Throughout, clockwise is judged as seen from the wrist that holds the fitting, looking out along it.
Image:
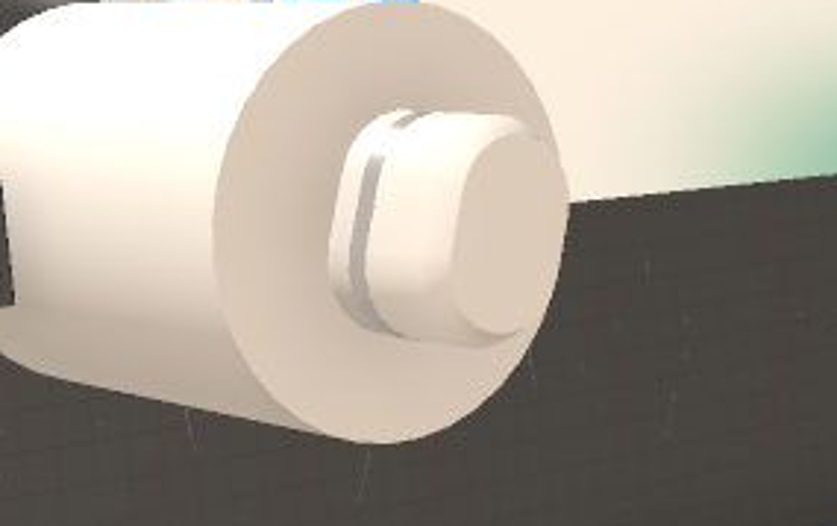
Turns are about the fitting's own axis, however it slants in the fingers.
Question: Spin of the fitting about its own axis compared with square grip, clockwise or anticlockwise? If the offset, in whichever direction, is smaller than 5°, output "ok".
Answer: Anticlockwise
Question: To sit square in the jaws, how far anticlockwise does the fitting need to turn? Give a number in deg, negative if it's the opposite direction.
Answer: -20
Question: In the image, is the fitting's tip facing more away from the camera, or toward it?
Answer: Toward
